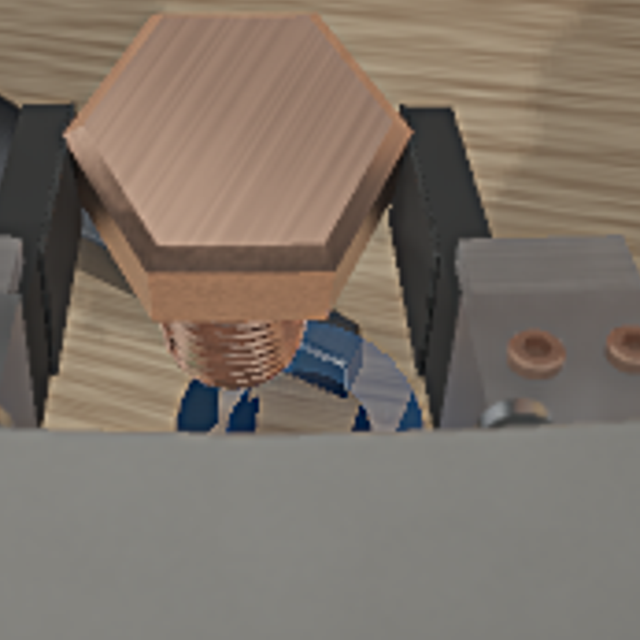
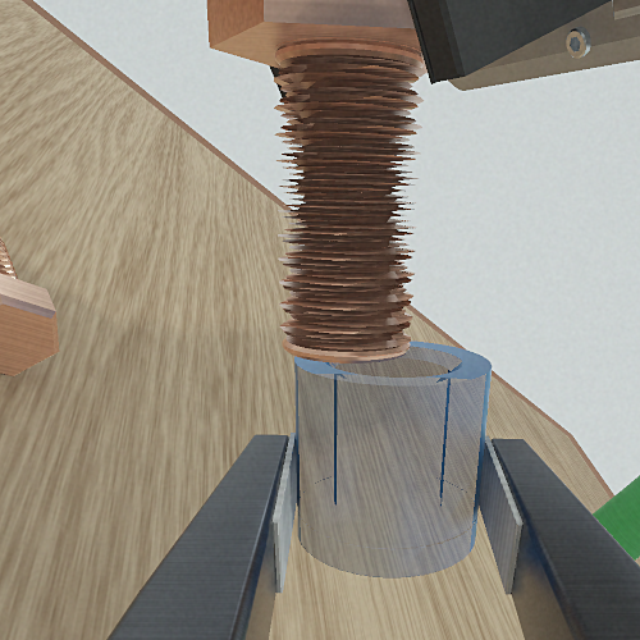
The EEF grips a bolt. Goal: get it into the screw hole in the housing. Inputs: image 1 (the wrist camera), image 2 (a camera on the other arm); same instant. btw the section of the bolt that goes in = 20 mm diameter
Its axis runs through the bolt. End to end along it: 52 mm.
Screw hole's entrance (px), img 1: (300, 435)
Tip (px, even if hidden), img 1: (233, 326)
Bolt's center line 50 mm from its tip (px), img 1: (238, 136)
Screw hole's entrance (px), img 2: (393, 359)
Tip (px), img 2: (346, 349)
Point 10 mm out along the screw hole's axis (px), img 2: (395, 301)
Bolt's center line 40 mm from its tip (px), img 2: (349, 41)
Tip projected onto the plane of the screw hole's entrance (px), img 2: (346, 381)
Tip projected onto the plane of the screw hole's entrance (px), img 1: (232, 339)
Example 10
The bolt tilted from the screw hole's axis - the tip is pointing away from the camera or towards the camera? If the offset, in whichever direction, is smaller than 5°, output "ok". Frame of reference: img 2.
ok
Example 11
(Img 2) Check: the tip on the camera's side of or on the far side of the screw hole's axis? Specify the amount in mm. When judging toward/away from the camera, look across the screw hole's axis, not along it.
Camera's side, 15.3 mm
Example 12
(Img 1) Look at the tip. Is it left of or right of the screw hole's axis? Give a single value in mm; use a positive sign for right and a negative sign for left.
-10.8
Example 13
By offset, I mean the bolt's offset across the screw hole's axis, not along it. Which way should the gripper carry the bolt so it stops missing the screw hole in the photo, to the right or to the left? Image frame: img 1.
It should carry it to the right.
